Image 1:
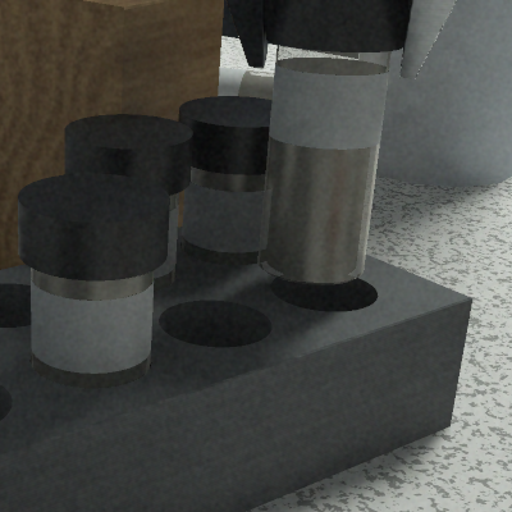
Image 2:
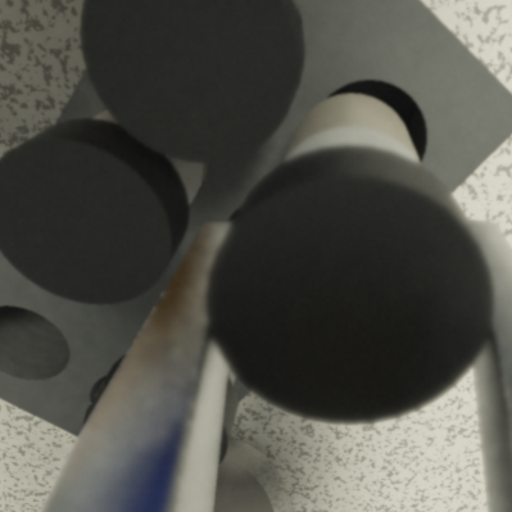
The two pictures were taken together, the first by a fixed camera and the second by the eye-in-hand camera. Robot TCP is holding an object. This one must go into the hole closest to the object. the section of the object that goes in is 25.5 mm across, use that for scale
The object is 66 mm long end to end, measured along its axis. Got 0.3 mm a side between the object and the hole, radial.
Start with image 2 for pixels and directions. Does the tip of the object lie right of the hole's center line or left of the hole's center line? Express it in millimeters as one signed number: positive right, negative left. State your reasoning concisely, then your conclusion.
Tip at (351, 155), hole at (368, 140)
Gap along the axis ≈ 5.6 mm
Pushed straight in, it lands at (351, 147)
Its miss has a component of 17.7 px left
Scale that way ≈ 4.5 px/mm
Offset = 17.7 / 4.5 = 3.9 mm
Answer: -3.9
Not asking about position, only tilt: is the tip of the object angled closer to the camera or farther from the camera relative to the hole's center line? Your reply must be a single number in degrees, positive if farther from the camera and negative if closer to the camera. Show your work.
If it were straight, the object would be seen about 18° from end-on
It's seen about 15° from end-on
Its back end leans 18 - 15 = 3° closer to the camera, so its tip points farther from the camera
Answer: 3
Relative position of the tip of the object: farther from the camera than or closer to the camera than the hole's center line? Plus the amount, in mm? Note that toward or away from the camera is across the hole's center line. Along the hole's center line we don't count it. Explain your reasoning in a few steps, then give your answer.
Image 2: tip at (351, 155), hole at (368, 140)
Image 1: tip at (309, 269), hole at (323, 290)
Let g be the gap along the axis, d the offset away from image 2's camera, and s the offset to the right in image 2
s ≈ -3.9 mm
In image 2 it looks 2.5 mm out along the axis: 0.29 g + 0.95 d + 0.05 s = 2.5
In image 1 it looks 4.6 mm out along the axis: 0.92 g - 0.38 d + 0.01 s = 4.6
Solving: g = 5.5 mm, d = 1.2 mm
Answer: 1.2 mm farther
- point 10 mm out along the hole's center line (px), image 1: (328, 252)
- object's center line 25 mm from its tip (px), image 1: (320, 168)
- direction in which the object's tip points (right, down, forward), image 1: [-0.03, 0.92, 0.39]
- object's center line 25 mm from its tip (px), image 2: (351, 192)
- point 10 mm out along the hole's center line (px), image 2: (370, 155)
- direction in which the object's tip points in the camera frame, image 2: [0.00, -0.46, 0.89]
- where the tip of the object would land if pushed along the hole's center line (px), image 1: (307, 290)
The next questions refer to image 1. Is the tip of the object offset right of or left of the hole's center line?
left
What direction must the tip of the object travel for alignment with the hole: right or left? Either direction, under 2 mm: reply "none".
right
